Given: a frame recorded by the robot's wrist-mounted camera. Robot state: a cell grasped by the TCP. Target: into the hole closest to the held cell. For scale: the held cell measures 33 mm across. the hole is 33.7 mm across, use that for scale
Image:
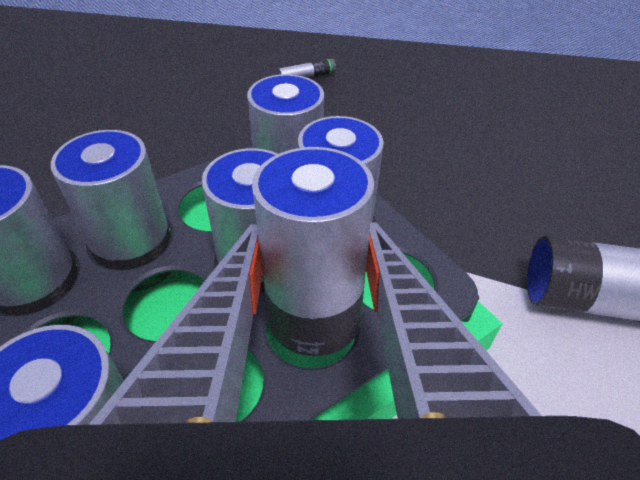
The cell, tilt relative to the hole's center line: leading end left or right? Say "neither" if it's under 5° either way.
neither

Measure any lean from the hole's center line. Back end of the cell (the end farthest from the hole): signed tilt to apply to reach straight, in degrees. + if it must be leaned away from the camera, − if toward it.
-3°

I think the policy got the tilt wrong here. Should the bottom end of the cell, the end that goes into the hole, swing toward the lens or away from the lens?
away

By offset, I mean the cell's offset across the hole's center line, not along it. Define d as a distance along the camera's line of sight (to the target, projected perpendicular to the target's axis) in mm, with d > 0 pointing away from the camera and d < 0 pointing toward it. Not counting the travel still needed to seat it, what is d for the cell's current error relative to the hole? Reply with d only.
-2.0

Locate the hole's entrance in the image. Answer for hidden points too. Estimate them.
(311, 325)

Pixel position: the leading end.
(315, 317)

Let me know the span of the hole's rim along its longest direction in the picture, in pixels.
90

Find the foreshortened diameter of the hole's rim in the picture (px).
76

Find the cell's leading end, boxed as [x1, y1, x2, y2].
[269, 282, 361, 356]

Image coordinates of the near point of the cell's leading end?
(314, 356)

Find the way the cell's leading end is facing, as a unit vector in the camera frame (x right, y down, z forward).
[0.00, 0.72, 0.70]

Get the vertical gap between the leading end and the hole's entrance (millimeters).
8.9

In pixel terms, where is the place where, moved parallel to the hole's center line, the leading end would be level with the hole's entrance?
(314, 330)

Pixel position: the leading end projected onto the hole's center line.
(311, 312)

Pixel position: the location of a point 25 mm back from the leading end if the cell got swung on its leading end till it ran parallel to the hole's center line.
(316, 272)
